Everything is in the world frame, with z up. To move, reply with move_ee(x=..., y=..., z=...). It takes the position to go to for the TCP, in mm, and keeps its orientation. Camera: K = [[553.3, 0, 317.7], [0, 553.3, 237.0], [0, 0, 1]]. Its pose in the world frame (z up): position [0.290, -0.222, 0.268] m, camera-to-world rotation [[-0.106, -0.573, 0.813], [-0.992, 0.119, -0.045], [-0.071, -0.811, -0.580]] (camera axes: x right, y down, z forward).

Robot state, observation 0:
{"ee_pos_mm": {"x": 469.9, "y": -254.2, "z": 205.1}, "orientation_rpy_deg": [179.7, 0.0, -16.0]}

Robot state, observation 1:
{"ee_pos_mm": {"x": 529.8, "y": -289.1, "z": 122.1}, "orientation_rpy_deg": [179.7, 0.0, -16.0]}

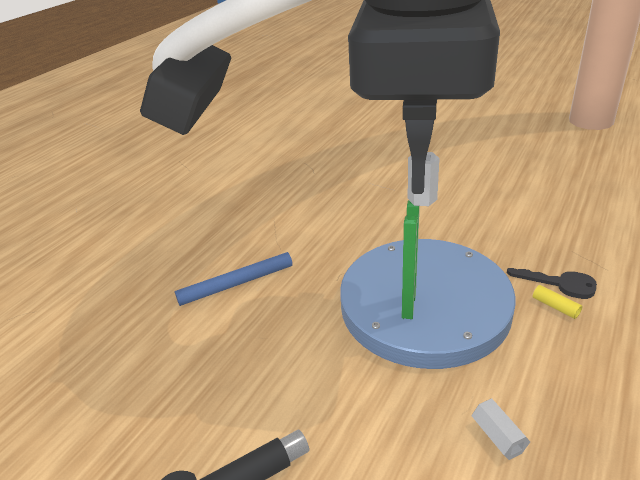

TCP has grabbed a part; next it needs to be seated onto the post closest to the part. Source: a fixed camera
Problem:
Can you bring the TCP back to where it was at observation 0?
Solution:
move_ee(x=469.9, y=-254.2, z=205.1)
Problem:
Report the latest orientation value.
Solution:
[179.7, 0.0, -16.0]
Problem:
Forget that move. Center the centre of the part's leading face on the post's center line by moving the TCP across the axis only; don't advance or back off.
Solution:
move_ee(x=532.0, y=-285.0, z=122.1)
